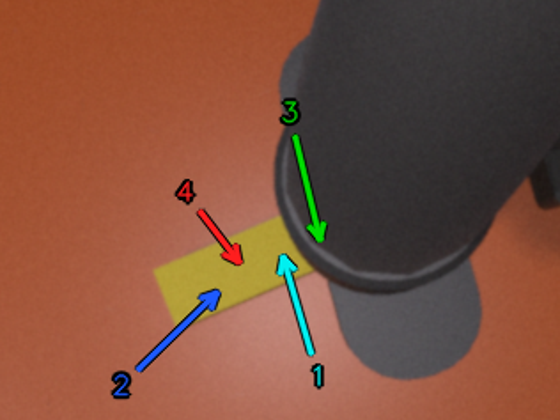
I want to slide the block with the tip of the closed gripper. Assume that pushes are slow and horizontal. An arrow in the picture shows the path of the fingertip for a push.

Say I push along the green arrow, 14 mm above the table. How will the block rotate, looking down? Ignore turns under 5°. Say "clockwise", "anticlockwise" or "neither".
clockwise

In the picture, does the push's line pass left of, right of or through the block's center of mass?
Right of it

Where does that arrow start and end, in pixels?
From (295, 136) to (320, 239)
